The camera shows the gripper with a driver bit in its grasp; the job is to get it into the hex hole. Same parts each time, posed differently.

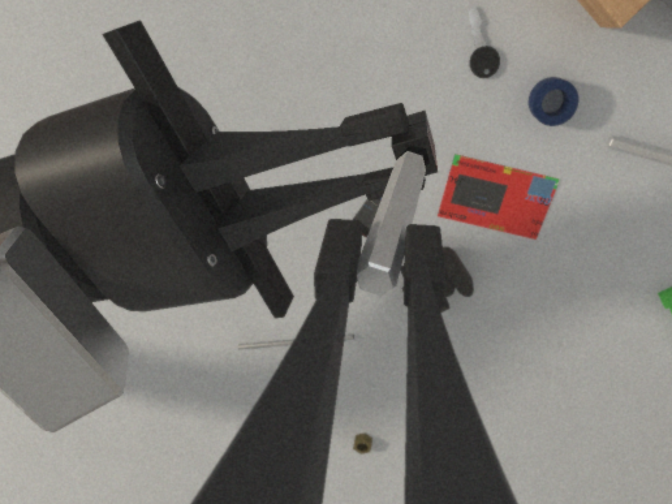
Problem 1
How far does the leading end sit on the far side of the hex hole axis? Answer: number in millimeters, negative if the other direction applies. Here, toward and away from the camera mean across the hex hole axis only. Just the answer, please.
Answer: -1.7
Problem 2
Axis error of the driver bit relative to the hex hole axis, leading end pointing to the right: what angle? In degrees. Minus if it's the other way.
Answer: 8
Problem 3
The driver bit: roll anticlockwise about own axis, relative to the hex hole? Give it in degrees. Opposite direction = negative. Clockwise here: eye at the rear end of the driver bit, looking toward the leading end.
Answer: -2
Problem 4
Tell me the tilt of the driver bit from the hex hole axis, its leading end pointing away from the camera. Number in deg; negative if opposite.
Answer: -2
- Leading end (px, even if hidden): x=411, y=164

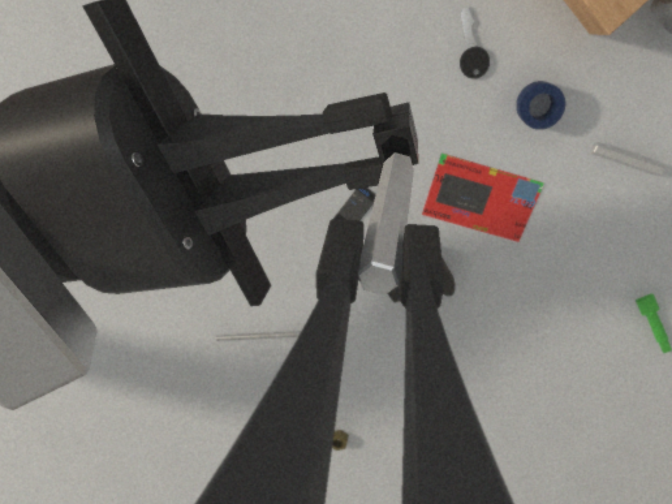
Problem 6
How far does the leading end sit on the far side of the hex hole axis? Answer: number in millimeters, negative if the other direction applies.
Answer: 1.8
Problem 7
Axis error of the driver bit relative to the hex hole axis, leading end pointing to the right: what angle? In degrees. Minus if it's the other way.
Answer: 4
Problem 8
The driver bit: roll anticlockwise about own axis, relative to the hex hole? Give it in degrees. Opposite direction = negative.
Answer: 1
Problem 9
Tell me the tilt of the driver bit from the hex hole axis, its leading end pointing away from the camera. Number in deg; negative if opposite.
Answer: -1
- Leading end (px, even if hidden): x=399, y=166

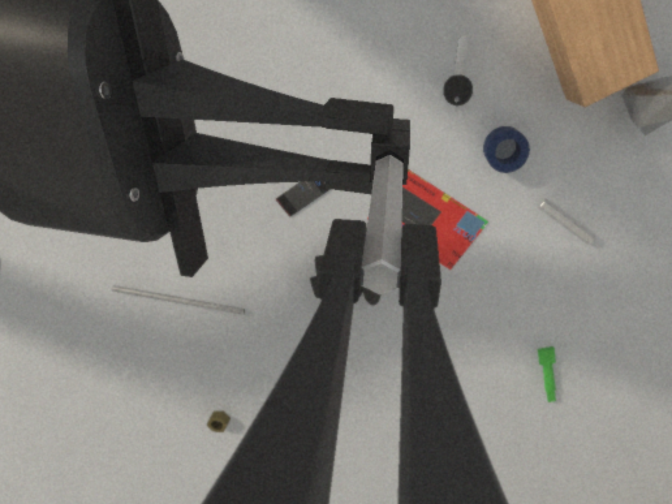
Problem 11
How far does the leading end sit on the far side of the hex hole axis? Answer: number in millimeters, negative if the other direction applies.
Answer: 0.0
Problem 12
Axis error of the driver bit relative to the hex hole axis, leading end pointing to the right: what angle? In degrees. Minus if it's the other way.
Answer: 0
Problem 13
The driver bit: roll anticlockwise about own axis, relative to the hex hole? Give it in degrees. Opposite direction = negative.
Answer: 0
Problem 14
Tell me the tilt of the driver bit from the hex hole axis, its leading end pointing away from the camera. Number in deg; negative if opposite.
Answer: 0
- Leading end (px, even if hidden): x=389, y=168

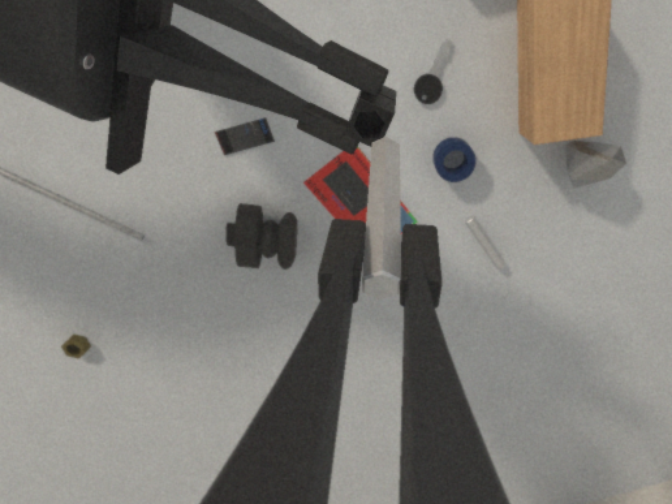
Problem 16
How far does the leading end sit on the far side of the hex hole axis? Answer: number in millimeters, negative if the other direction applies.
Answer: 2.4
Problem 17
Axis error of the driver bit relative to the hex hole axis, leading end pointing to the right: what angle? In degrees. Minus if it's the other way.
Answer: -3
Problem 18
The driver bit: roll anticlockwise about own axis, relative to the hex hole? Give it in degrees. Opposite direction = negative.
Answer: 20
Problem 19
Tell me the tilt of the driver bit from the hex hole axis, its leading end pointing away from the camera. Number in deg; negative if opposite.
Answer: -8
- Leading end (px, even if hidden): x=385, y=149

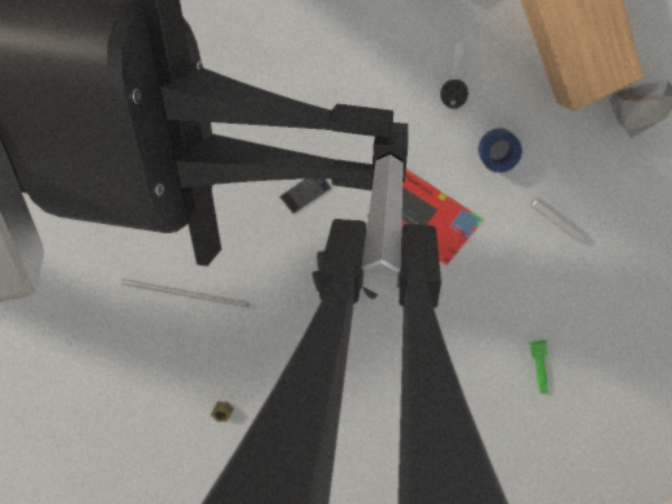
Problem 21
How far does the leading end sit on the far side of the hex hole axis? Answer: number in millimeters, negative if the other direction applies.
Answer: -7.1
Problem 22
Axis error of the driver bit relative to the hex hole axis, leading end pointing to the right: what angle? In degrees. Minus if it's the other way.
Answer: 0
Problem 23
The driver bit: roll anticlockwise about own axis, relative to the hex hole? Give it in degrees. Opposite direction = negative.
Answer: 0
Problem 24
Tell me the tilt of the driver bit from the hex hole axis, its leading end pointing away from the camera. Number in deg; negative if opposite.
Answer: 0
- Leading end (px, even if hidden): x=389, y=168

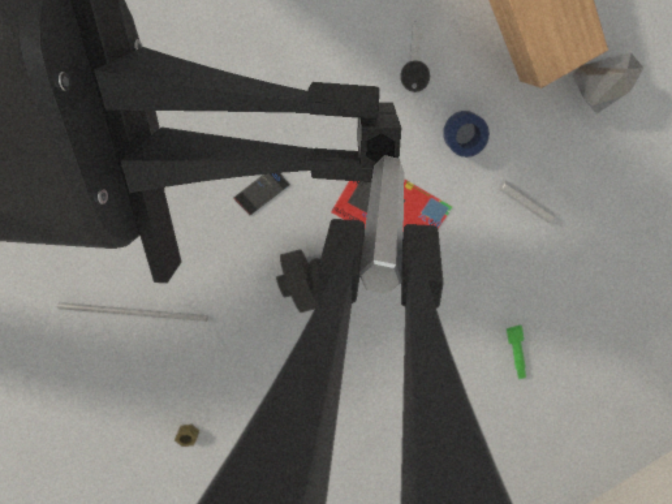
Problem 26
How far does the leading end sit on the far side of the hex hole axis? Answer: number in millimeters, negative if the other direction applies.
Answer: 6.3
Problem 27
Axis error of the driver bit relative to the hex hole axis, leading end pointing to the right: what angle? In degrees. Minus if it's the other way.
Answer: 7
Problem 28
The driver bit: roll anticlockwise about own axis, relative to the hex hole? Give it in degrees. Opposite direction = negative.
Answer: 21
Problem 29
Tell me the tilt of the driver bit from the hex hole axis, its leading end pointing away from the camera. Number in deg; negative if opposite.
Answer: 2
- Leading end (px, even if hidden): x=389, y=168

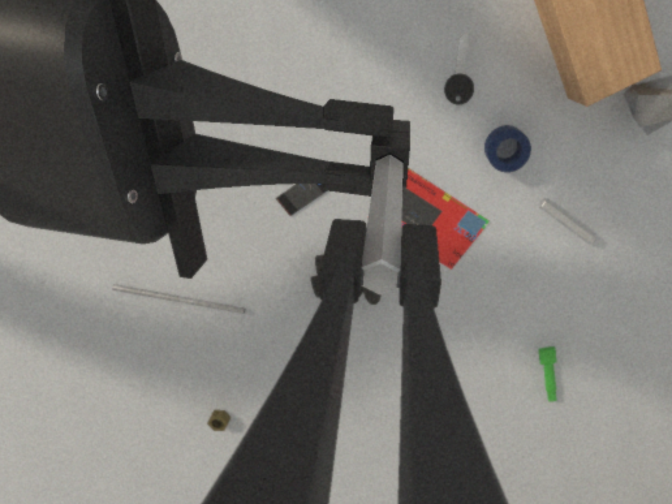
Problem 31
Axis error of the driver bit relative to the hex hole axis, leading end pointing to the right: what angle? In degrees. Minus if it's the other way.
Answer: 0
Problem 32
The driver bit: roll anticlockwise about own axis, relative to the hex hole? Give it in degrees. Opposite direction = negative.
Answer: 0
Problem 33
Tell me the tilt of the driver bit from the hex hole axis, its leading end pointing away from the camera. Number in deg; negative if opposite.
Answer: 0
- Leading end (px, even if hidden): x=389, y=168

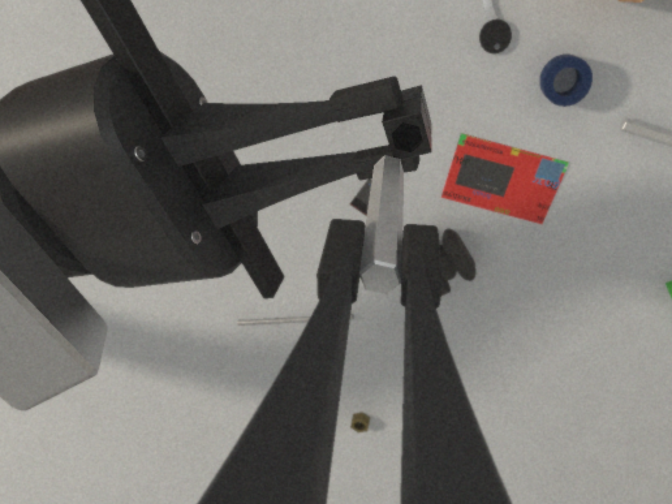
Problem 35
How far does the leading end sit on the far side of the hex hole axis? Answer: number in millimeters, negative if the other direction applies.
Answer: 9.6
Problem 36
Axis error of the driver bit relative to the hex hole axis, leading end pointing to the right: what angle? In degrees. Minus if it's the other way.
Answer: -2
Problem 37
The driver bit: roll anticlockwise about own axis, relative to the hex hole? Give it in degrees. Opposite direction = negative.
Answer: -1
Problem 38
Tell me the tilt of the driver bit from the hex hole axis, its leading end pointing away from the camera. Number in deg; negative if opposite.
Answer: 3
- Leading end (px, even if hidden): x=389, y=168
